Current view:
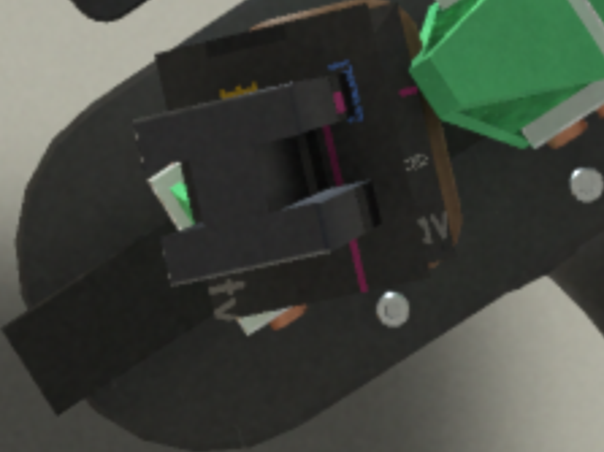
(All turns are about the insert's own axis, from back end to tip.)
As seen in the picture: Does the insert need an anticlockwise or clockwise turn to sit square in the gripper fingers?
anticlockwise
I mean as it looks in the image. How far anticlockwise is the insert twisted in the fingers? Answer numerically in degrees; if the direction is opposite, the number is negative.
-20
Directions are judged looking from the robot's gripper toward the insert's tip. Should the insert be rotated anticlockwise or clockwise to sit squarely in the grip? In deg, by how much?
clockwise, 20°
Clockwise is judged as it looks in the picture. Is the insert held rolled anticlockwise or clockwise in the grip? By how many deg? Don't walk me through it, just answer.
clockwise, 20°
